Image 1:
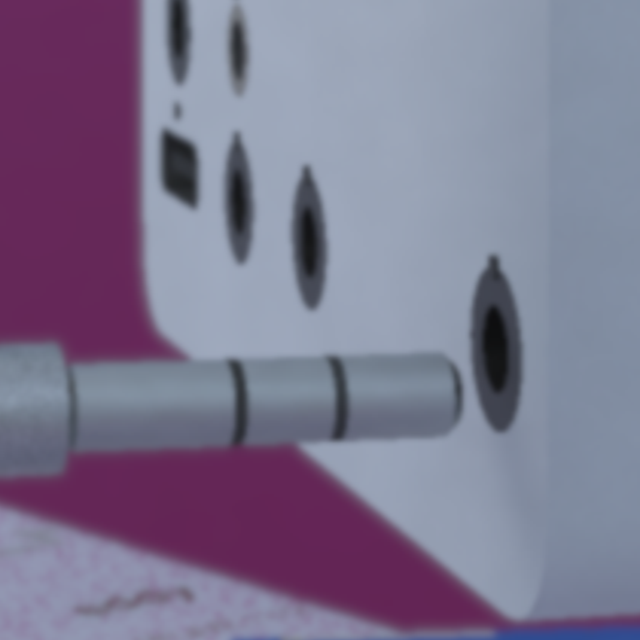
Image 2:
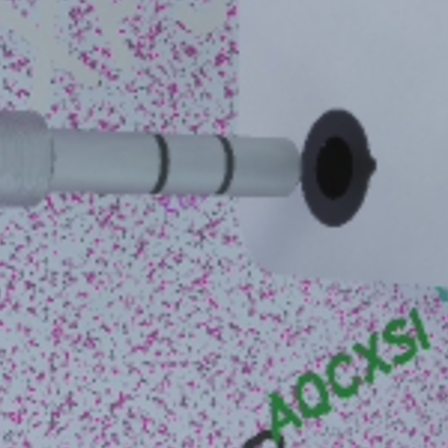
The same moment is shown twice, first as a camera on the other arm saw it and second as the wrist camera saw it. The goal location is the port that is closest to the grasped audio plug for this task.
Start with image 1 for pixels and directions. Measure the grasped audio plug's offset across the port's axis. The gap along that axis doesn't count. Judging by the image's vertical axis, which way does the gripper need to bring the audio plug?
Up

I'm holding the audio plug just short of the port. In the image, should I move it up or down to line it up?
up

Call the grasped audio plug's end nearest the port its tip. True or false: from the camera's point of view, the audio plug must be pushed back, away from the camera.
False

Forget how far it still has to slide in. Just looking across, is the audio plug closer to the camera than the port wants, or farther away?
farther away
